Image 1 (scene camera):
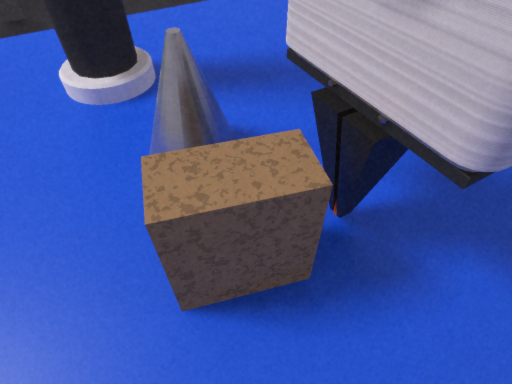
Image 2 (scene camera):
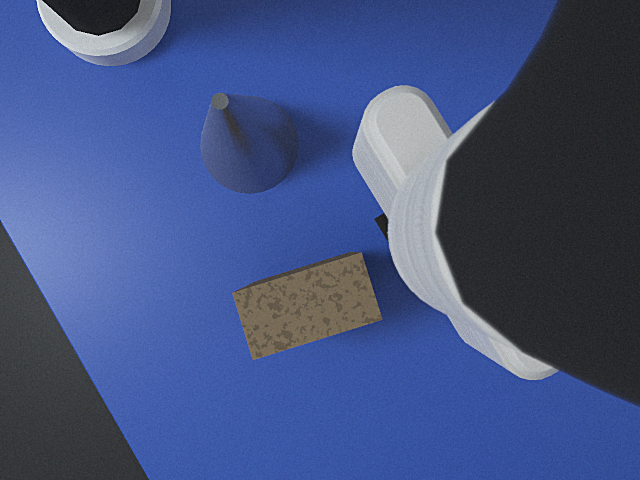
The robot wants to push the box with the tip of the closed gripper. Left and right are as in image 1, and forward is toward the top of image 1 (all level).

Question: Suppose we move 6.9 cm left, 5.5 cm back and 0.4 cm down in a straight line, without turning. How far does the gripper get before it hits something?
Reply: About 1.6 cm
